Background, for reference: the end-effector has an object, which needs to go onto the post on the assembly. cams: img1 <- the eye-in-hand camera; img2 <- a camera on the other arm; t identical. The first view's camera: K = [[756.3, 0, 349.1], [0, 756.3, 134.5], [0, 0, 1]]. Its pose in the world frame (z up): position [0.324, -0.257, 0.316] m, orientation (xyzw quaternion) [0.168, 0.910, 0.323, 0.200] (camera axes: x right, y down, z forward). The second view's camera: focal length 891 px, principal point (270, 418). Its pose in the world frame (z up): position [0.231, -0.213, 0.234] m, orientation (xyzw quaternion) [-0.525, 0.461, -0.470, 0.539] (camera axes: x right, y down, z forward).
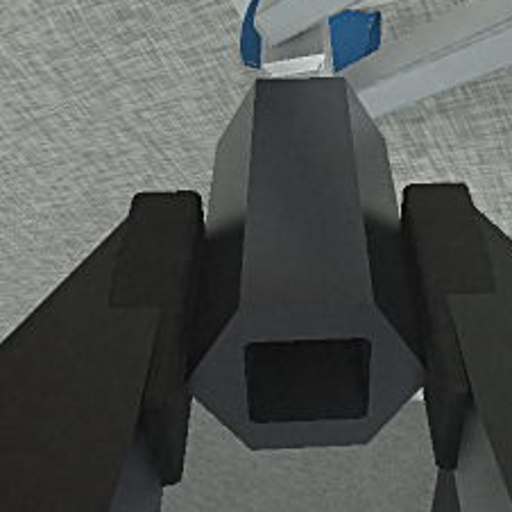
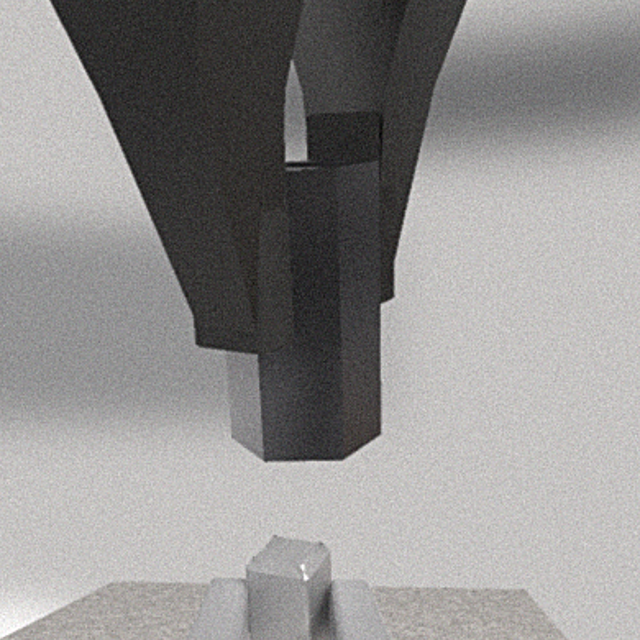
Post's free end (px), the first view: (299, 93)
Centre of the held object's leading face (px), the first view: (301, 140)
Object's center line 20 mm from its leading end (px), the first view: (303, 222)
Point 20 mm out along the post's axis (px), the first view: (301, 155)
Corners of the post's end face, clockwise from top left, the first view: (266, 74), (322, 64), (332, 112), (278, 121)
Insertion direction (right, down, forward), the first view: [-0.07, -0.55, 0.83]
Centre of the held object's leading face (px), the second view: (306, 437)
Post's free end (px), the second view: (288, 549)
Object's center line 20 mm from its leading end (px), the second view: (301, 326)
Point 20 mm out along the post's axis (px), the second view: (283, 450)
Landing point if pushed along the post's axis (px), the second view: (310, 555)
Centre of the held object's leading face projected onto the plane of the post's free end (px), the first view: (299, 69)
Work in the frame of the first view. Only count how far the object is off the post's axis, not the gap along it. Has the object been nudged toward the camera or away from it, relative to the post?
Toward it
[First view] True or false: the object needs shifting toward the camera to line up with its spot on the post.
False
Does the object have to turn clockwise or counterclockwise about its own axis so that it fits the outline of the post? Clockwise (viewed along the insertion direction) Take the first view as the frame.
Counterclockwise
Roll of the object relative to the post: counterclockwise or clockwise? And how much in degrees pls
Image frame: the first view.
10 degrees clockwise
